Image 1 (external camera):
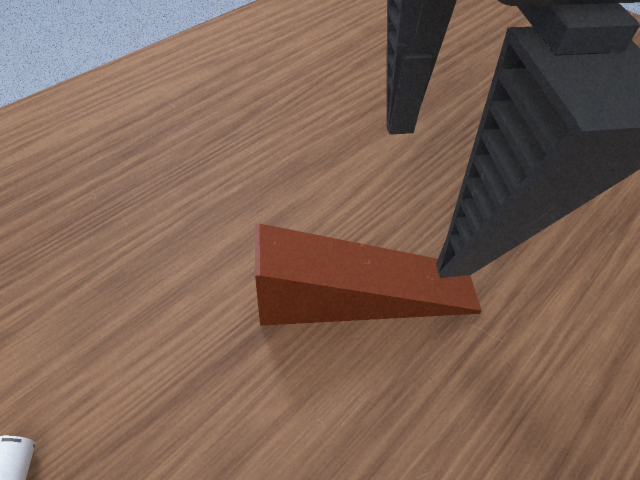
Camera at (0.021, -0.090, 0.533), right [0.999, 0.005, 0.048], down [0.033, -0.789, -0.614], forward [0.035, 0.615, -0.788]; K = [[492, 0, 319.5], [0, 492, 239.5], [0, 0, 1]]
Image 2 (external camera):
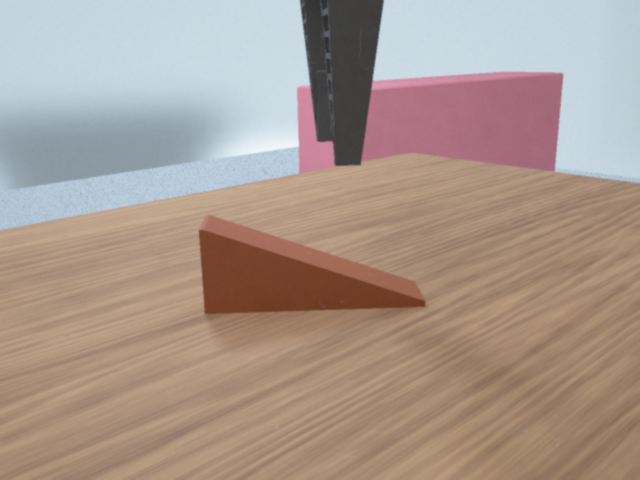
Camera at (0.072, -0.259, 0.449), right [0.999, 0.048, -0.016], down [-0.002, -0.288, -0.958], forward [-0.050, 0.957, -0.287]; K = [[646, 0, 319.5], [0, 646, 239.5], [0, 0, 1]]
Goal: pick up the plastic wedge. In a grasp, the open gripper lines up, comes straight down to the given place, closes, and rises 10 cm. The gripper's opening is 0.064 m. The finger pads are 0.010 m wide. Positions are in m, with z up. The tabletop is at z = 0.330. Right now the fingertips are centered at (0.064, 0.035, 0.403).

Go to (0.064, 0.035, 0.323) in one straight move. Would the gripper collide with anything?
Yes.
